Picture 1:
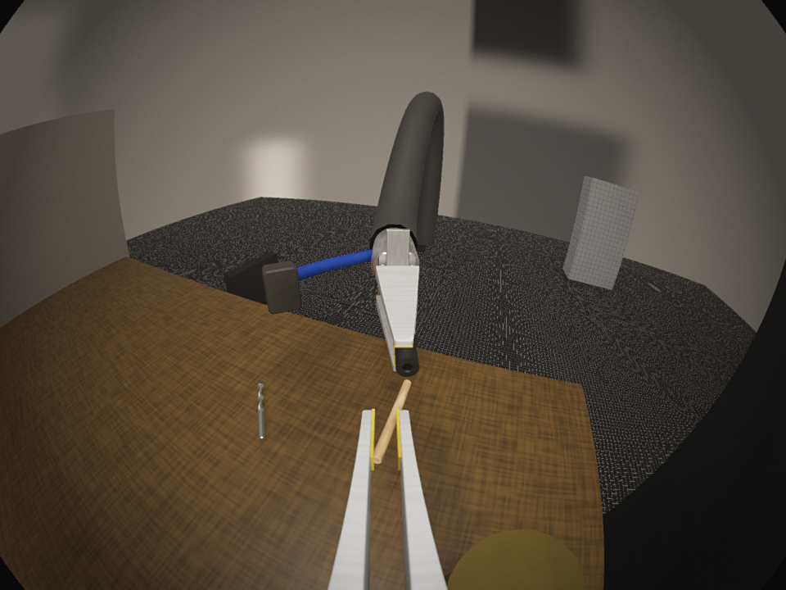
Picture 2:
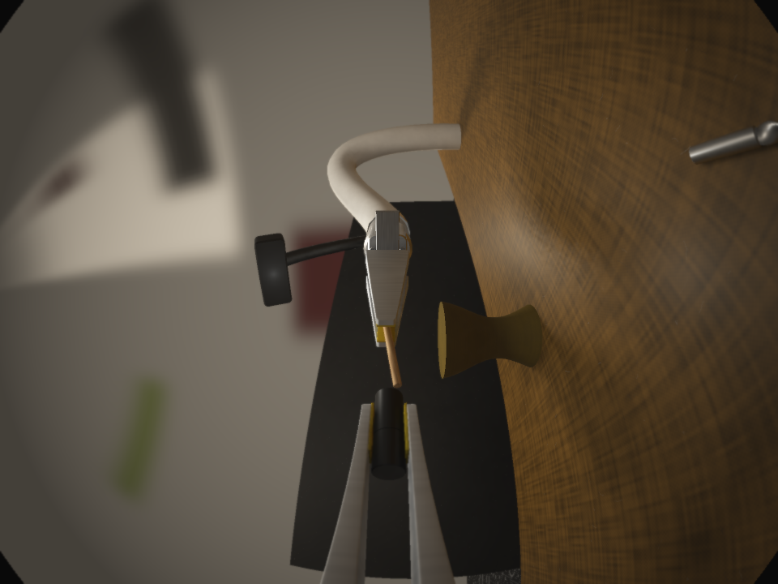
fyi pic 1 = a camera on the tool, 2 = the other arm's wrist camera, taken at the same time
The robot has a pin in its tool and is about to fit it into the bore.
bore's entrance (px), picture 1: [407, 367]
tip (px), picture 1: [407, 383]
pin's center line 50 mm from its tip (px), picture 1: [382, 445]
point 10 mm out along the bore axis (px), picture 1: [408, 379]
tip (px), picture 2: [397, 385]
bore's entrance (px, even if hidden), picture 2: [389, 397]
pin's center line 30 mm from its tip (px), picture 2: [389, 341]
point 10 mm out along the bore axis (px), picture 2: [389, 383]
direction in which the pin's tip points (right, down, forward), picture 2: [0.14, 0.65, -0.75]
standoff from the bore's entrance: 7.9 mm
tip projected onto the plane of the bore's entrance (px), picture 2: [398, 396]
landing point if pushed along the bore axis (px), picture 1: [406, 373]
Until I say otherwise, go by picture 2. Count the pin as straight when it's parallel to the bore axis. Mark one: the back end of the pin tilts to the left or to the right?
left
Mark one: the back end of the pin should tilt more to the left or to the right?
right
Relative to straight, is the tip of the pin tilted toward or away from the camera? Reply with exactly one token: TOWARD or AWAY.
AWAY
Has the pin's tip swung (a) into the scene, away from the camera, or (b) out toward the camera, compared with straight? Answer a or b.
a
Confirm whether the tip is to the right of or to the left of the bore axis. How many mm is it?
right, 4.4 mm
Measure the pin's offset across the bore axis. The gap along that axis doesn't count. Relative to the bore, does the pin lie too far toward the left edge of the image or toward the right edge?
It lies too far toward the right edge.
